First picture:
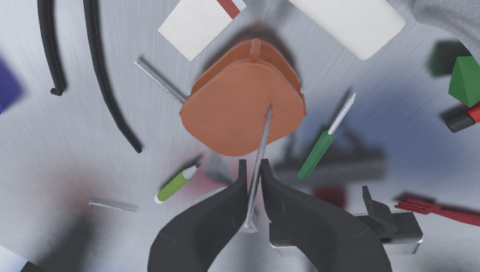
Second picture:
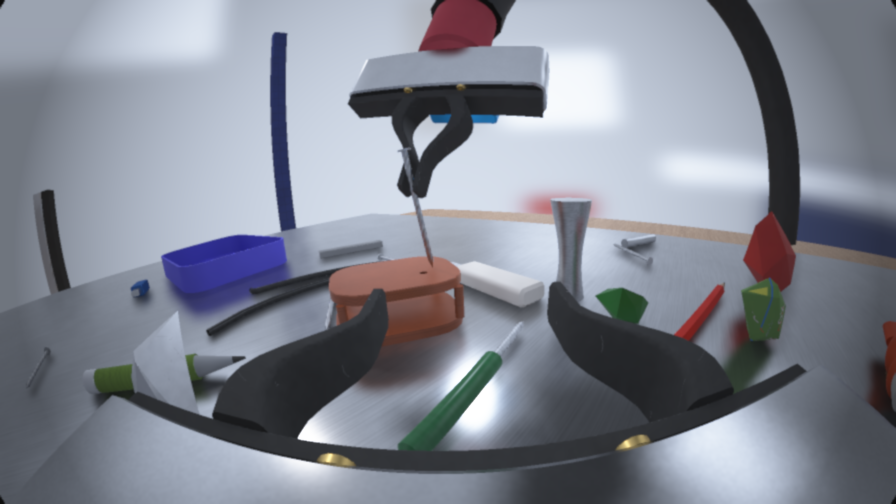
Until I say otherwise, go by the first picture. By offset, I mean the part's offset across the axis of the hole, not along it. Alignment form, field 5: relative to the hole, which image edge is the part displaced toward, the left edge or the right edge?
Right edge

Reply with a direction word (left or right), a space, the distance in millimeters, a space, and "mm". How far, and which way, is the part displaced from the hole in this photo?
right 1.3 mm

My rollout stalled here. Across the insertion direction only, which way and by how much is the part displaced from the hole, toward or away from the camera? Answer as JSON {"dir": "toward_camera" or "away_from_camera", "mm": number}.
{"dir": "toward_camera", "mm": 9.7}

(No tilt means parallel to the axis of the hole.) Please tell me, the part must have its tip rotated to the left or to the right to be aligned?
To the left.

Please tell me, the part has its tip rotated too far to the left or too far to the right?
Too far to the right.

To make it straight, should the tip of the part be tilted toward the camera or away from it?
The tip should be tilted 6° away from the camera.
